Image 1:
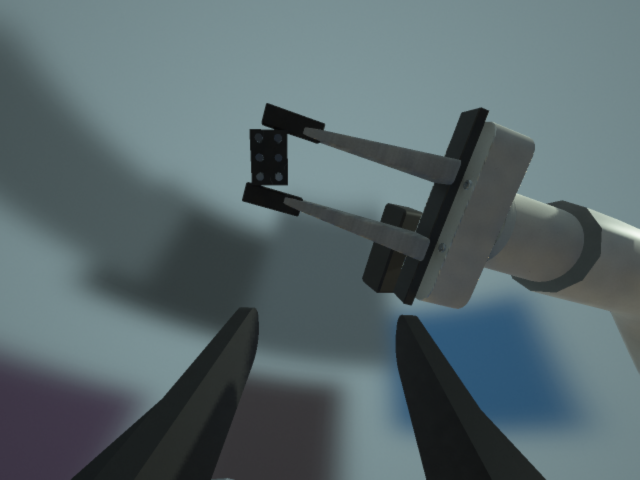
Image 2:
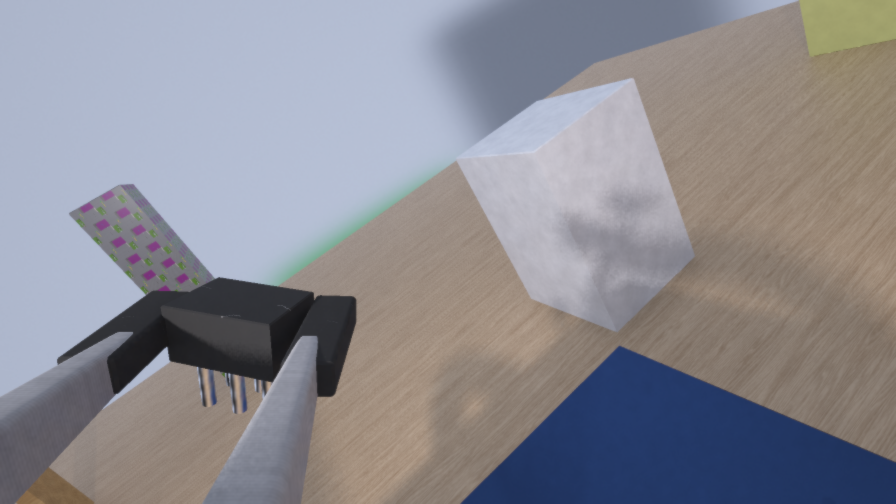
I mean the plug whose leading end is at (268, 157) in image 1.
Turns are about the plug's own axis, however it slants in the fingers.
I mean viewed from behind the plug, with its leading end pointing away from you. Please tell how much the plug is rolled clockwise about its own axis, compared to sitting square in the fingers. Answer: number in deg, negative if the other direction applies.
17
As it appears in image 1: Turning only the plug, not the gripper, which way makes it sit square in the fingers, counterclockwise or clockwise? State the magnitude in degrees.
clockwise, 17°
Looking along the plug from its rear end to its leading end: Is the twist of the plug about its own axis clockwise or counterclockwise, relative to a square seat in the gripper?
clockwise
